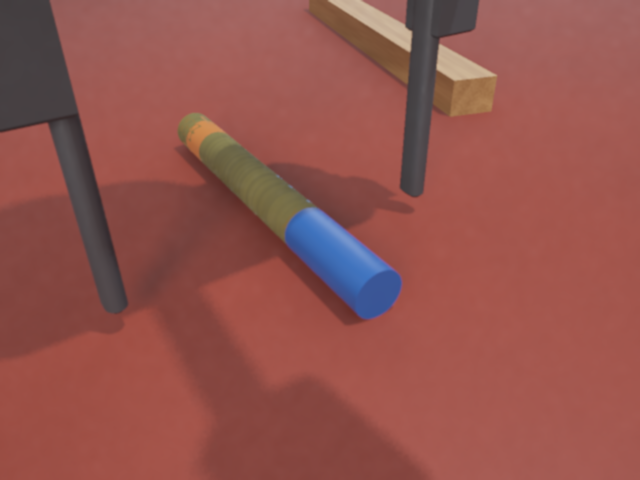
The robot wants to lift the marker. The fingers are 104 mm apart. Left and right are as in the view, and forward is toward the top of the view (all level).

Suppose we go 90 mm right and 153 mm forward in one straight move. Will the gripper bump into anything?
Yes
